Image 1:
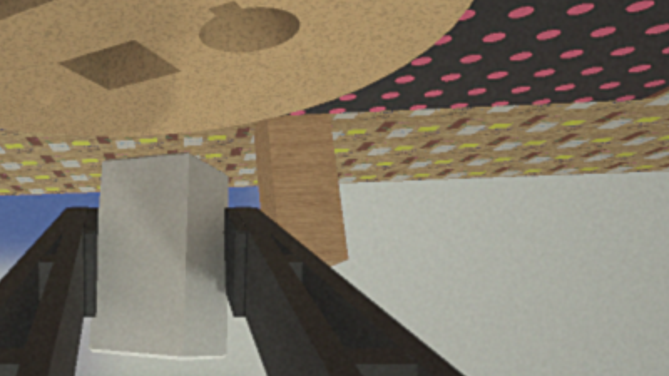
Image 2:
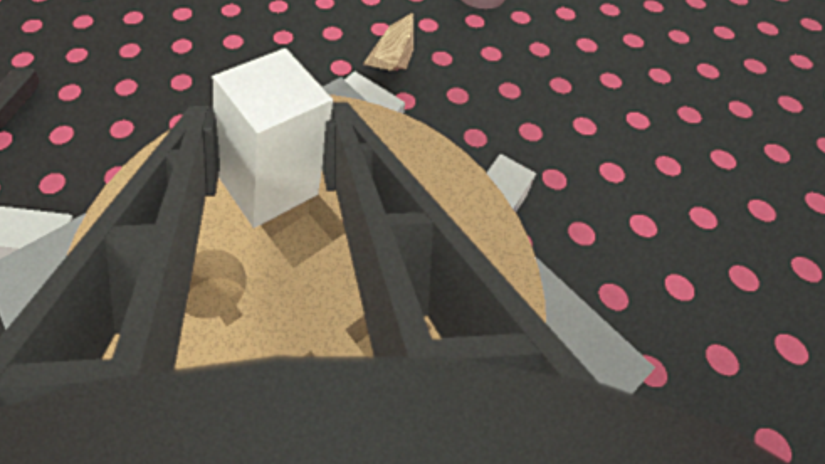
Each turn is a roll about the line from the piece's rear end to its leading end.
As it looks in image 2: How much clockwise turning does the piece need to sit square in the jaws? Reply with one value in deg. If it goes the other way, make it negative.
31
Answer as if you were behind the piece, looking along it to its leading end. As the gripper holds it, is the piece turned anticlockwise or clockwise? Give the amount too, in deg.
31 deg anticlockwise
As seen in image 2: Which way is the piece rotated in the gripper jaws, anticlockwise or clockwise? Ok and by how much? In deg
31 deg anticlockwise
